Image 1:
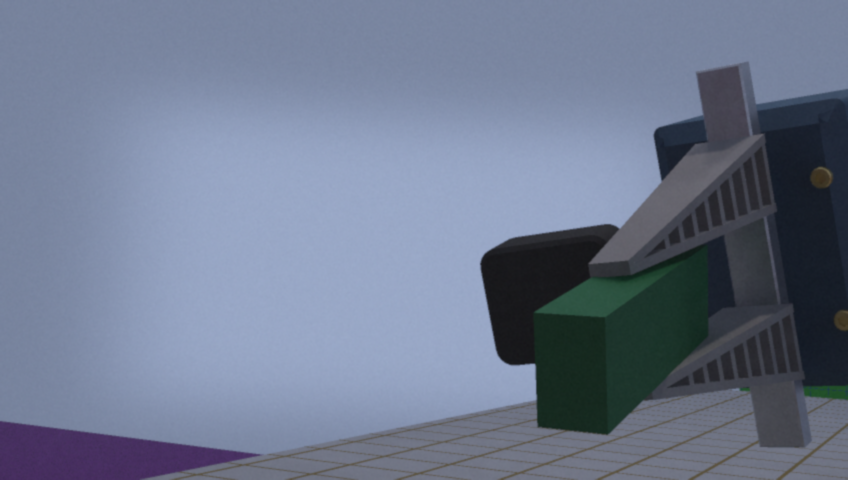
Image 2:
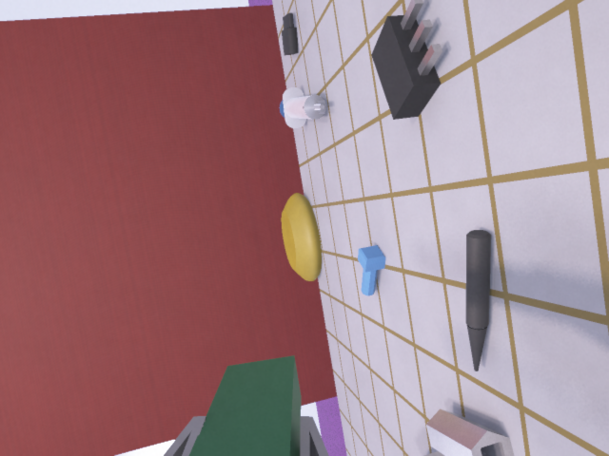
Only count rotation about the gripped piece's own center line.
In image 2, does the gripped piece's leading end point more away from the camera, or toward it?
away

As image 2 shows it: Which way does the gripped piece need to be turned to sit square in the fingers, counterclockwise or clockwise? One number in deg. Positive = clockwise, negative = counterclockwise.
9

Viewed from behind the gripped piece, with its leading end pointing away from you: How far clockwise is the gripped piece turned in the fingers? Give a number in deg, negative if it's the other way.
-9
